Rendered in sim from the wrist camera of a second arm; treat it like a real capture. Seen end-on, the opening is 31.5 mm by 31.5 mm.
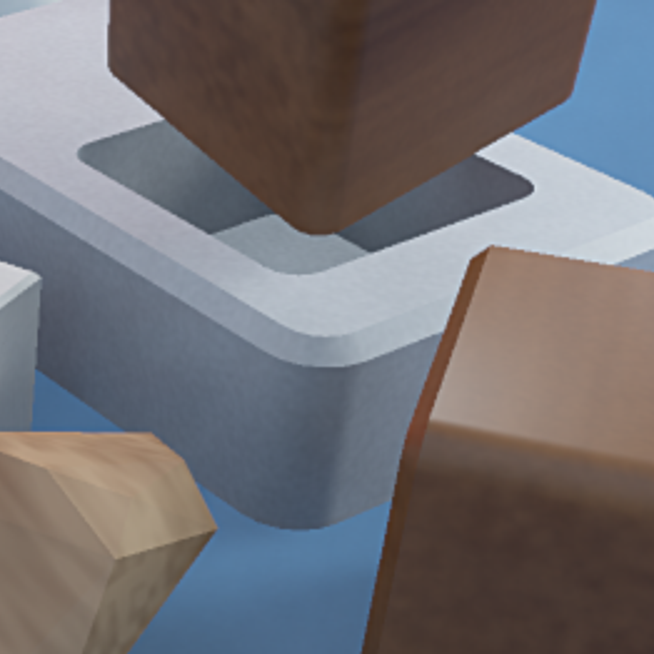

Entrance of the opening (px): [300, 169]
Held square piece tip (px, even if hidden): [332, 84]
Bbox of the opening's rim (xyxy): [62, 75, 550, 282]
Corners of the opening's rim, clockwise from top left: [62, 150], [307, 75], [550, 189], [292, 282]
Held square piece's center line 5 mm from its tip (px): [339, 40]
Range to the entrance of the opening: 19.7 cm
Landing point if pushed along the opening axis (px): [319, 169]
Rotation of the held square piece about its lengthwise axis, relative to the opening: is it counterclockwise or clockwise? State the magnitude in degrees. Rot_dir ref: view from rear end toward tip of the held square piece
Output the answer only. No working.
Clockwise, 1°
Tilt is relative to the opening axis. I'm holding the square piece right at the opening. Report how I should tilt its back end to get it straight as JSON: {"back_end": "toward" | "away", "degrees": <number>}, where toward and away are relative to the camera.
{"back_end": "away", "degrees": 18}
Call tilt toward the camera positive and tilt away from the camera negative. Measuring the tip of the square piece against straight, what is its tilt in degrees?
-18°
